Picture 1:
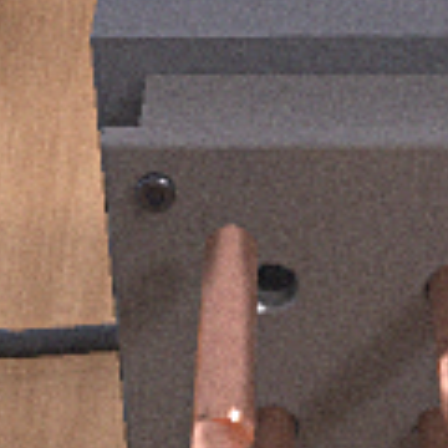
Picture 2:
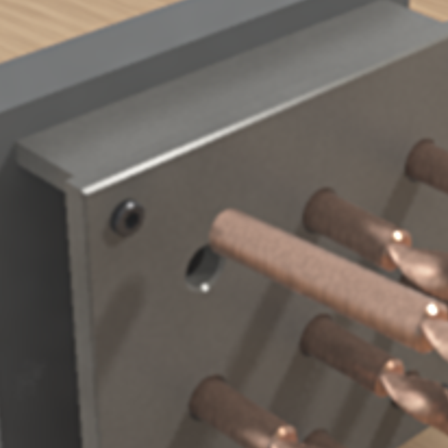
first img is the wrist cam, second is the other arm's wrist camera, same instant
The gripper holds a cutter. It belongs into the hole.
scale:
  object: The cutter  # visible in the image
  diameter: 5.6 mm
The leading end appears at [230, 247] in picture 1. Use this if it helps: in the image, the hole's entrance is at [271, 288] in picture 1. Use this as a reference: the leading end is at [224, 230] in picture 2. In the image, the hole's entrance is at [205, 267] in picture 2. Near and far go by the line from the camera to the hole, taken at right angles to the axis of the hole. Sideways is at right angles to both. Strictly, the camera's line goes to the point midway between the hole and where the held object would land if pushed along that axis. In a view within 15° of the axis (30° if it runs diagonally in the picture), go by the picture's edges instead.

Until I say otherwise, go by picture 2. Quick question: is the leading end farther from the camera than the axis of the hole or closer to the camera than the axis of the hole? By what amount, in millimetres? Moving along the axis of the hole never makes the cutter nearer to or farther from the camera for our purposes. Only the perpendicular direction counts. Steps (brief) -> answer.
Picture 2: leading end at [224, 230], hole at [205, 267]
Picture 1: leading end at [230, 247], hole at [271, 288]
Let g be the gap along the axis, d the offset away from picture 2's camera, and s the offset downward in picture 2
s ≈ -5.0 mm
In picture 2 it looks -0.4 mm out along the axis: 0.78 g + 0.63 d + 0.01 s = -0.4
In picture 1 it looks -4.3 mm across the axis (right is positive): 0.74 d - 0.68 s = -4.3
Solving: g = 8.0 mm, d = -10.4 mm
=> 10.4 mm closer
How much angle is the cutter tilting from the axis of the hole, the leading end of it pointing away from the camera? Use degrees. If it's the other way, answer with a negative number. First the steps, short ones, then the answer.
If it were straight, the cutter would be seen about 51° from end-on
It's seen about 49° from end-on
Its back end leans 51 - 49 = 2° closer to the camera, so its leading end points farther from the camera
=> +2
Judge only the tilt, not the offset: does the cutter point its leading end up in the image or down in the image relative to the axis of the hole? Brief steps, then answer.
Leading end at [224, 230]
30 mm back along its center line: [419, 322]
If it were straight, that would be at [417, 339]
The difference has a component of 15.4 px up in the image
At about 9.57 px/mm, that's 15.4 / 9.57 = 1.6 mm
Its back end leans asin(1.6 / 30) = 3° that way, so its leading end points down in the image
=> Down
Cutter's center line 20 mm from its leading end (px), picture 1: [226, 358]
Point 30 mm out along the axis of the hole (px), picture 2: [383, 372]
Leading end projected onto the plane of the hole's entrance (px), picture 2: [178, 204]
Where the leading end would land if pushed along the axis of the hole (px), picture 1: [233, 204]
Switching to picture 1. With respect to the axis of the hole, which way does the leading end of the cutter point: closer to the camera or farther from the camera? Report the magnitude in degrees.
4 deg farther
